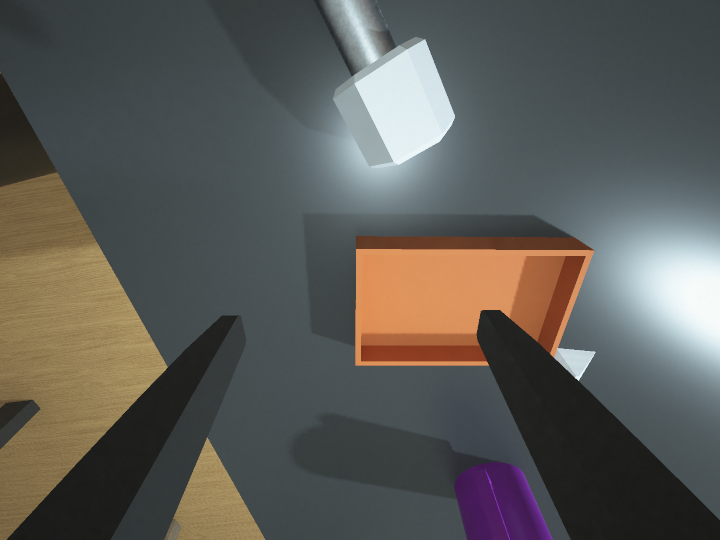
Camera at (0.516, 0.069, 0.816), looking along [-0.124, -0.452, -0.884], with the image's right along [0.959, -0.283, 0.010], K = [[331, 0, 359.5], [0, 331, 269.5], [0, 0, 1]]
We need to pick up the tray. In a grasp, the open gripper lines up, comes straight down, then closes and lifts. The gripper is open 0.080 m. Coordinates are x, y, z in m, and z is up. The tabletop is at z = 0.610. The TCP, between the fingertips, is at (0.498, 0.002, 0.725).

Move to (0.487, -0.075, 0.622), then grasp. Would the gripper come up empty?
No.

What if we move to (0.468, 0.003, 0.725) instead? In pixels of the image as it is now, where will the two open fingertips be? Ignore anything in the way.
(164, 345) and (393, 340)

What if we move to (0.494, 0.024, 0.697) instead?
(229, 239) and (436, 235)

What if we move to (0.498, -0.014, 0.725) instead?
(263, 360) and (483, 356)

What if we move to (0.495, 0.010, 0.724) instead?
(224, 307) and (463, 302)

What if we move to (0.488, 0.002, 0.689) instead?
(248, 281) and (429, 278)

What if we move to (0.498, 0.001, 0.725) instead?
(245, 330) and (479, 325)

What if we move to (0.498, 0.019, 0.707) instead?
(237, 261) and (456, 256)

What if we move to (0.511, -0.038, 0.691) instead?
(326, 340) and (492, 336)
